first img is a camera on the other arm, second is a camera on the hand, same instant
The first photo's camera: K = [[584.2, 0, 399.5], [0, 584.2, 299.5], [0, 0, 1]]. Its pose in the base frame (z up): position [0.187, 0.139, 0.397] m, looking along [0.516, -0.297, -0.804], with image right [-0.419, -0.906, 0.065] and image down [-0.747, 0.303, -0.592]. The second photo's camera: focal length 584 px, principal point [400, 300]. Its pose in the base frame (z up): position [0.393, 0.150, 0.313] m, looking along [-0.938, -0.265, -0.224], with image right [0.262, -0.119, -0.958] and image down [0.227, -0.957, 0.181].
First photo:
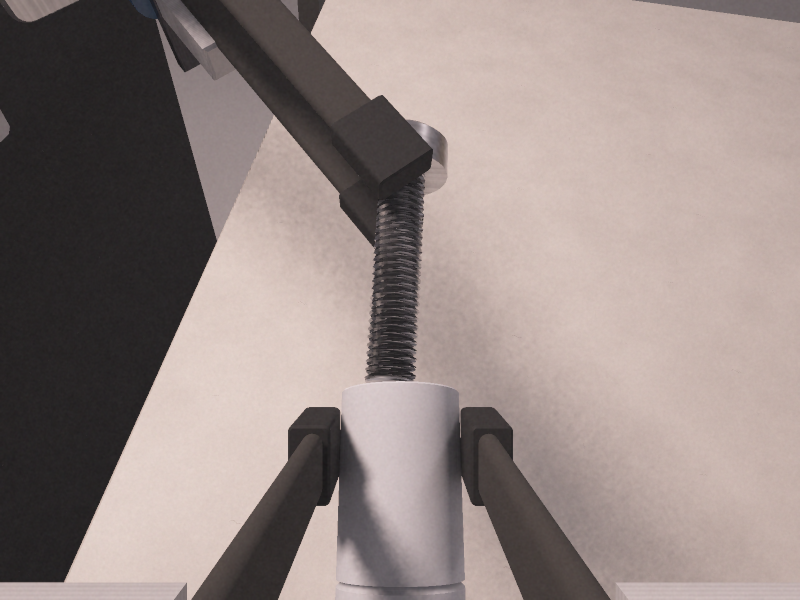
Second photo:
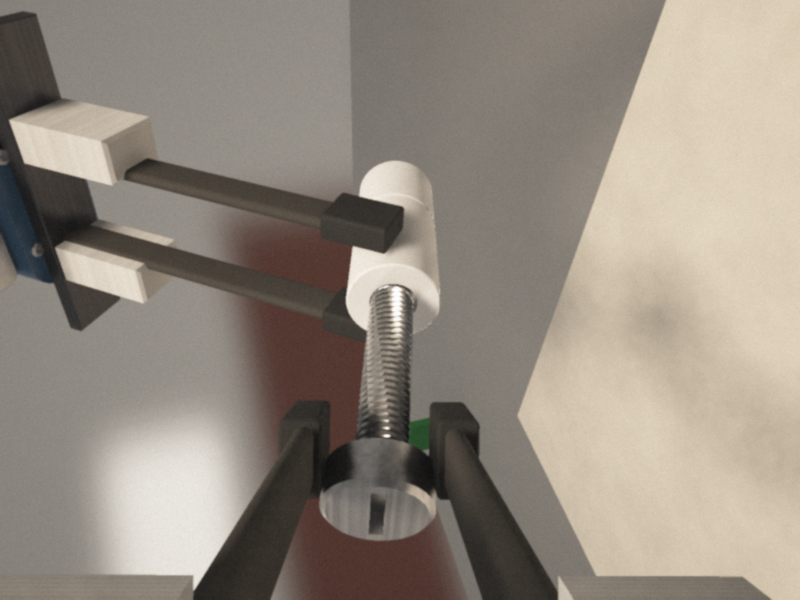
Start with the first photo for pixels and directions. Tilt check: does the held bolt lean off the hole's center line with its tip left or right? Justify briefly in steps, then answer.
Tip at [390, 384]
30 mm back along its center line: [397, 260]
If it were straight, that would be at [390, 261]
The difference has a component of 6.6 px right
At about 4.12 px/mm, that's 6.6 / 4.12 = 1.6 mm
Its tail end leans asin(1.6 / 30) = 3° that way, so its tip points left
Answer: Left

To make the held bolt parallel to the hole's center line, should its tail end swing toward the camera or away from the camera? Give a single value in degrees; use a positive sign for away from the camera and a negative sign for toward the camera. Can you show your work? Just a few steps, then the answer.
Tip at [390, 384]
30 mm back along its center line: [397, 260]
If it were straight, that would be at [390, 261]
The difference has a component of 1.3 px toward the camera
At about 1.62 px/mm, that's 1.3 / 1.62 = 0.8 mm
Its tail end leans asin(0.8 / 30) = 2° that way, so its tip points away from the camera
Answer: +2
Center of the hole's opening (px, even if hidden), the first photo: [400, 392]
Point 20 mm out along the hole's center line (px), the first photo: [400, 308]
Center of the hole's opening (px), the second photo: [393, 303]
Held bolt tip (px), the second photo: [392, 300]
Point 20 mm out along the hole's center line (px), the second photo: [392, 352]
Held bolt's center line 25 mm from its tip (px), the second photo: [387, 368]
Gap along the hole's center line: 1.8 mm
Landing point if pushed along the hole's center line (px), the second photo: [392, 296]
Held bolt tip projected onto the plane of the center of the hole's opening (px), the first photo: [389, 392]
